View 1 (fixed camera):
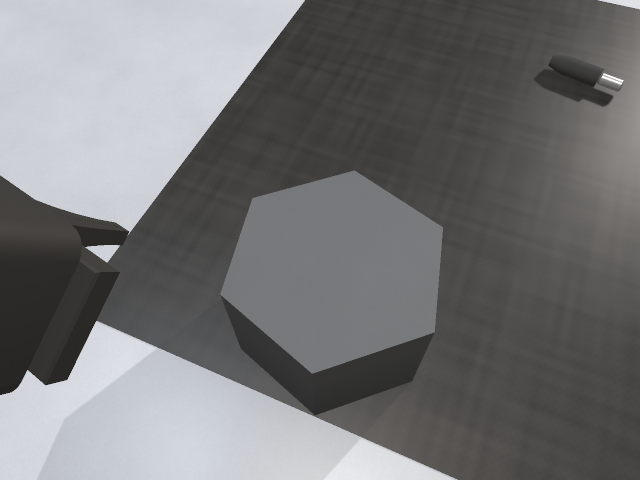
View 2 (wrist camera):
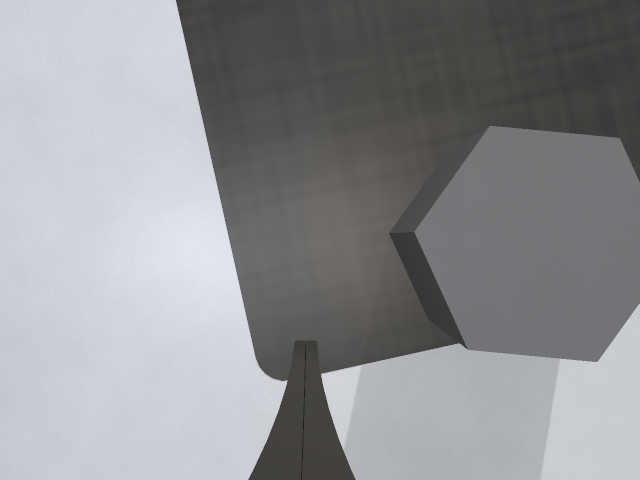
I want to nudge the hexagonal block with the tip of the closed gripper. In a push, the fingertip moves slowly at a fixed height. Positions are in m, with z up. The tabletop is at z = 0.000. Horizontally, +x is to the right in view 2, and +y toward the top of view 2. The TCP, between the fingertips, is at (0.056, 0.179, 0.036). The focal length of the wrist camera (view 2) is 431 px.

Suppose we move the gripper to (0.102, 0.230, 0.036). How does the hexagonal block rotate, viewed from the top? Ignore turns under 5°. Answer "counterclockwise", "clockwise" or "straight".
clockwise
